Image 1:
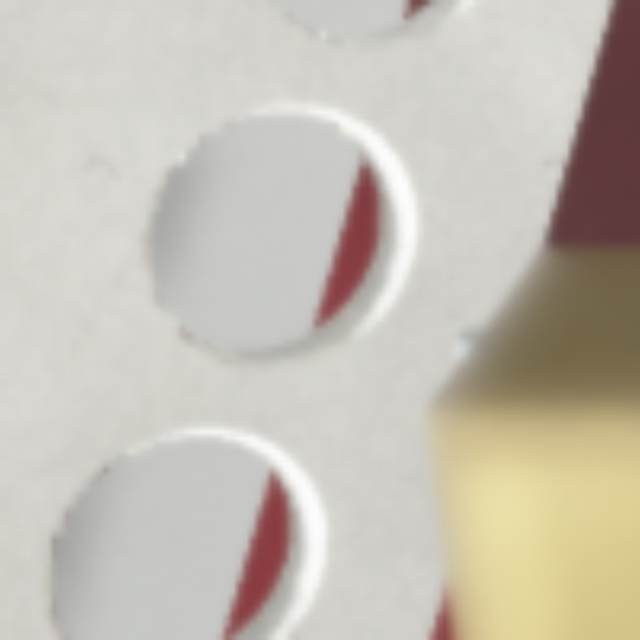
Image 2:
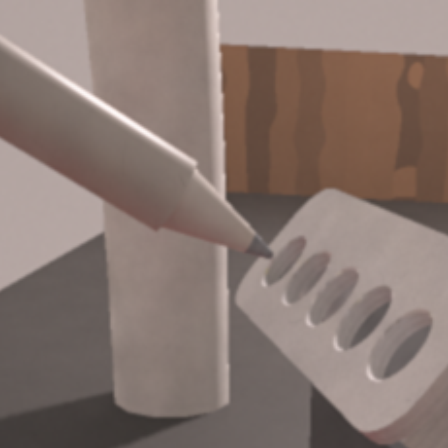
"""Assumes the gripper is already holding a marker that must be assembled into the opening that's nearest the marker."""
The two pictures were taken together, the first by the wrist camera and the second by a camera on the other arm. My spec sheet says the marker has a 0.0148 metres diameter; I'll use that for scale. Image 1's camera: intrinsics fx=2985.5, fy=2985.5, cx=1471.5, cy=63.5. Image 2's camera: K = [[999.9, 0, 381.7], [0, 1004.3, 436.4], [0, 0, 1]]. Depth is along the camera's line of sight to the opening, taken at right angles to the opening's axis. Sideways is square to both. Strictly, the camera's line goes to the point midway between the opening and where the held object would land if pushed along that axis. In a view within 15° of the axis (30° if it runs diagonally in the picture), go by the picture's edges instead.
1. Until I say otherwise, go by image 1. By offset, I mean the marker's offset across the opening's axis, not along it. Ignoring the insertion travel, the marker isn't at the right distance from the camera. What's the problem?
It's too far from the camera.
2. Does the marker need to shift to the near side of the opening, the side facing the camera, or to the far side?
near
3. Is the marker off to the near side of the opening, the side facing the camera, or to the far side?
far
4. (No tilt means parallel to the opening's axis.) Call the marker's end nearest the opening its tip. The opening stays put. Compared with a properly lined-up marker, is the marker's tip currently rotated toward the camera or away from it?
The tip is rotated 10° toward the camera.
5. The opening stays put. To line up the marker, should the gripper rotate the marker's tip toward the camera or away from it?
Rotate the tip 10° away from the camera.
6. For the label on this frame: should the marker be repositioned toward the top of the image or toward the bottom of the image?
Top
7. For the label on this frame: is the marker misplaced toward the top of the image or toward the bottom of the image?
Bottom
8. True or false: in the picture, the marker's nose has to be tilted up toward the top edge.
False
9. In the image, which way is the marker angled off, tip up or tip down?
Tip up
